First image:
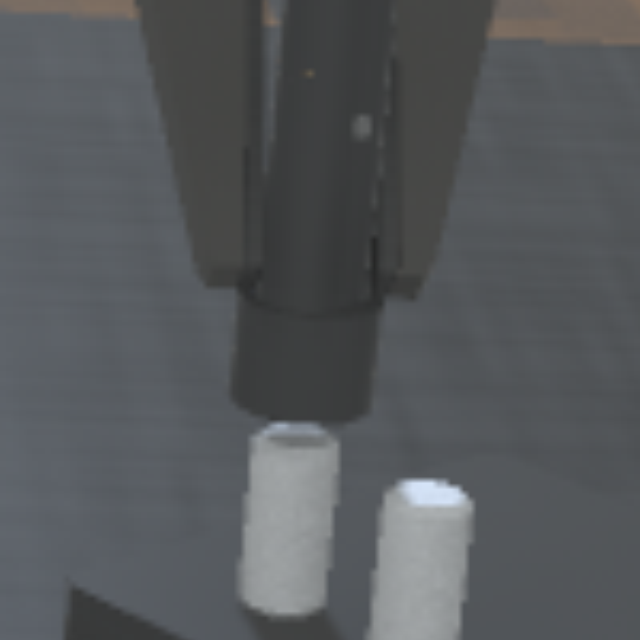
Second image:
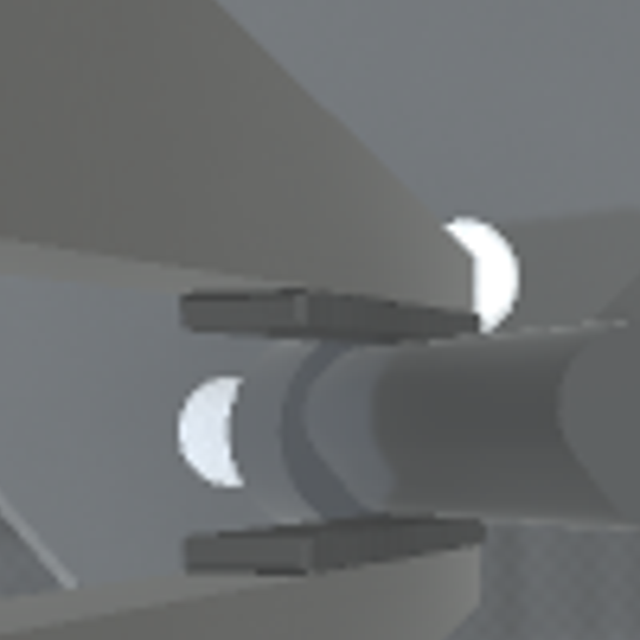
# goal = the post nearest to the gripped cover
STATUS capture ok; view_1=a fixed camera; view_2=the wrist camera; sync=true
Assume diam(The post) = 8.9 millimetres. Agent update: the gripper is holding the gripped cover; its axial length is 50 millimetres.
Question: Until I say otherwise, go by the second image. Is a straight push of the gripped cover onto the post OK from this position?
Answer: Yes. It's lined up and straight, so guide it straight on.
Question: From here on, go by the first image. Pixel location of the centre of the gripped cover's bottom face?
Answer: (300, 401)
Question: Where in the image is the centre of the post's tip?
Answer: (297, 436)
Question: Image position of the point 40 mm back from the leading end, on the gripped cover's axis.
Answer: (338, 26)
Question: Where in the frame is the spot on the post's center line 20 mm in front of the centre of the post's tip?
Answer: (315, 251)
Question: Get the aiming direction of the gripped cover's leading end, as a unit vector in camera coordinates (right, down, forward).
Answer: [-0.07, 0.94, 0.32]
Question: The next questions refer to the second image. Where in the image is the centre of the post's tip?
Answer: (304, 430)
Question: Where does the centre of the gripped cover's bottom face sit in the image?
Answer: (321, 431)
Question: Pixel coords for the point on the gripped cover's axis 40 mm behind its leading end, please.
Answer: (566, 428)
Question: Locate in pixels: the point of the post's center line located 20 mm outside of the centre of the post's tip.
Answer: (407, 430)
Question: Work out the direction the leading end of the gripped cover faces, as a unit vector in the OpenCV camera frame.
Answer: [-0.52, -0.01, 0.85]
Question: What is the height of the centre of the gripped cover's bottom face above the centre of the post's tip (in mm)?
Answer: 3.8 mm
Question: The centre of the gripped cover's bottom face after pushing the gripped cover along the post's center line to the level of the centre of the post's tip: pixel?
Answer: (303, 431)
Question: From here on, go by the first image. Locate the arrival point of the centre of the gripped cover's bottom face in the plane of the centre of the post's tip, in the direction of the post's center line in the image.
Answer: (296, 435)
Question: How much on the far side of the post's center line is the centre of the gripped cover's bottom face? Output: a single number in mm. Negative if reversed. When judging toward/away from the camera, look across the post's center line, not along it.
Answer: 0.1
